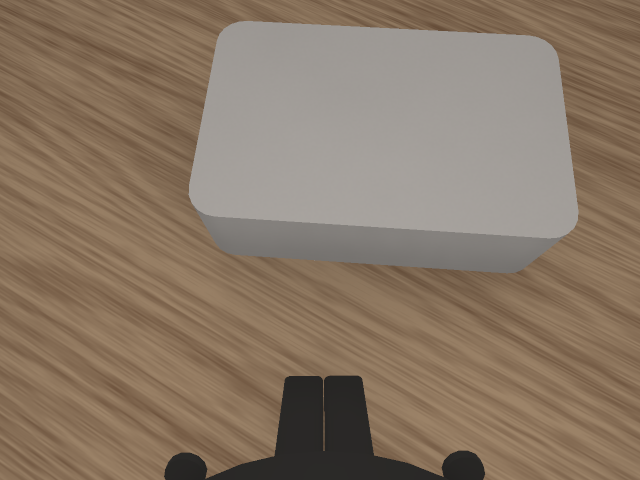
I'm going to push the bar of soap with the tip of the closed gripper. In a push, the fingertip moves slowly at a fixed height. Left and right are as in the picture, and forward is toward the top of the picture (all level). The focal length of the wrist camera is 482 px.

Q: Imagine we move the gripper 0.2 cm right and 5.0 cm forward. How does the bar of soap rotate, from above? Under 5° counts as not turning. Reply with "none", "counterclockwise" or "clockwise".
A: clockwise
